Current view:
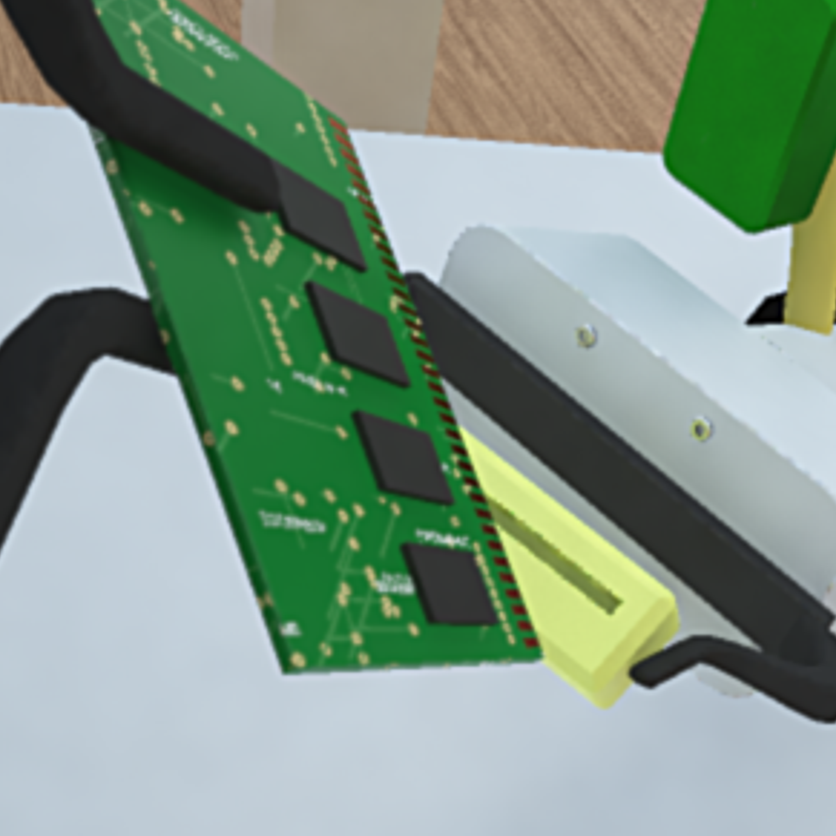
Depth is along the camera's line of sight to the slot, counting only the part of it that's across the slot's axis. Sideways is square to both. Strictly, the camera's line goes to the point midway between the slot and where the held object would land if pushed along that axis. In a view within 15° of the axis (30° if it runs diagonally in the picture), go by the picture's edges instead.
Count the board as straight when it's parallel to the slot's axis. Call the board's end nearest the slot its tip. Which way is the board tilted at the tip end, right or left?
Right
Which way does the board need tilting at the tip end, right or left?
Left
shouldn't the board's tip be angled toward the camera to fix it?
yes
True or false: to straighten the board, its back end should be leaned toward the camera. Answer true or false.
false
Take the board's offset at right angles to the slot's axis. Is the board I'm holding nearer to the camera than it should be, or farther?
It's nearer than it should be.
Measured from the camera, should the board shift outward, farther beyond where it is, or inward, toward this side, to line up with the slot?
Outward
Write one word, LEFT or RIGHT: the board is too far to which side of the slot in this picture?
RIGHT
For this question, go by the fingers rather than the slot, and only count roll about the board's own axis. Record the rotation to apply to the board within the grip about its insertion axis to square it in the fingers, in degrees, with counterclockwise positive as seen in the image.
-23°
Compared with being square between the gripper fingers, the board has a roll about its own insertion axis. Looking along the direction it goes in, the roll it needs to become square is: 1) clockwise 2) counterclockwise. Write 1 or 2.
1
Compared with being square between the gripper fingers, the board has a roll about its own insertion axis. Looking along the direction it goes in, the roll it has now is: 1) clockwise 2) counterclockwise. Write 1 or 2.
2
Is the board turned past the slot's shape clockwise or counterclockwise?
clockwise
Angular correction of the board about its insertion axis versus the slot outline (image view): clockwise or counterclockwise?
counterclockwise
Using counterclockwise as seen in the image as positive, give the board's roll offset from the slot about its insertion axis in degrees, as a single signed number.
-31
